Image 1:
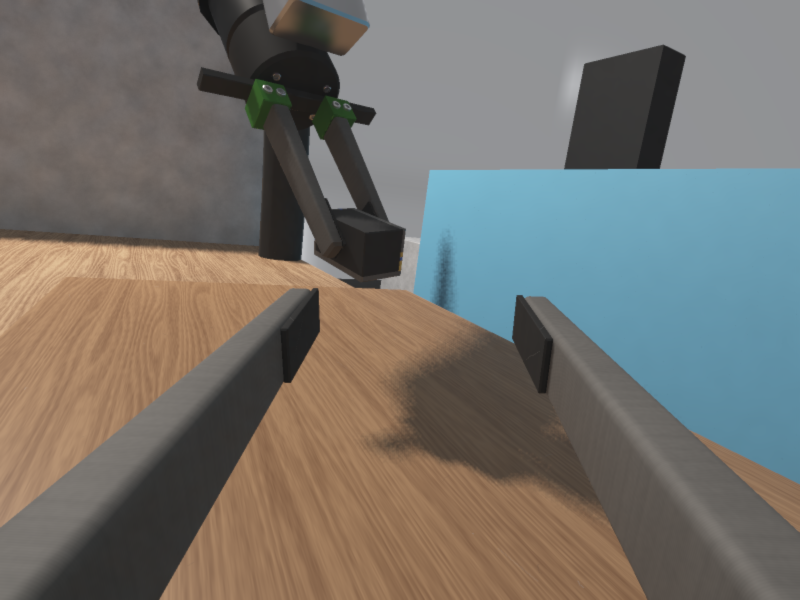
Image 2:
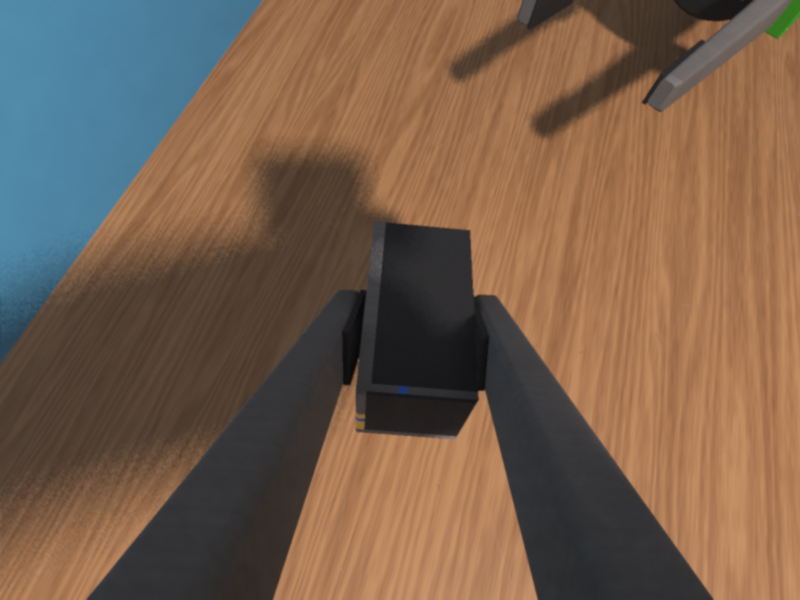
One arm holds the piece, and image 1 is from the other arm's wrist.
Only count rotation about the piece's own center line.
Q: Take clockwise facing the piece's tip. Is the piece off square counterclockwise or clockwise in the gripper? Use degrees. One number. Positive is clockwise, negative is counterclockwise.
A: -5
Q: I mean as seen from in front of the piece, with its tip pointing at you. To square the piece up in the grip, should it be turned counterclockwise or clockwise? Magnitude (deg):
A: clockwise, 5°
